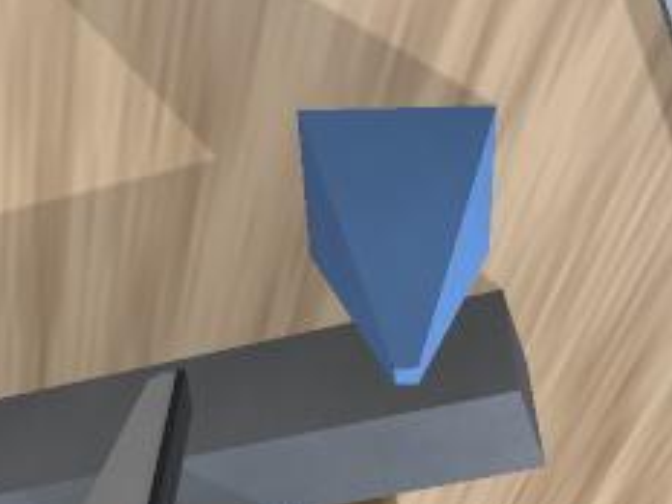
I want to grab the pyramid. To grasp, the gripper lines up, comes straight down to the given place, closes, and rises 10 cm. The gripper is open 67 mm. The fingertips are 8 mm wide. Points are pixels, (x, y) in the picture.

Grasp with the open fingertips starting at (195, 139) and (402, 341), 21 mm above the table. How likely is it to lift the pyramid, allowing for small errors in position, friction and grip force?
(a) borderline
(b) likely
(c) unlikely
c
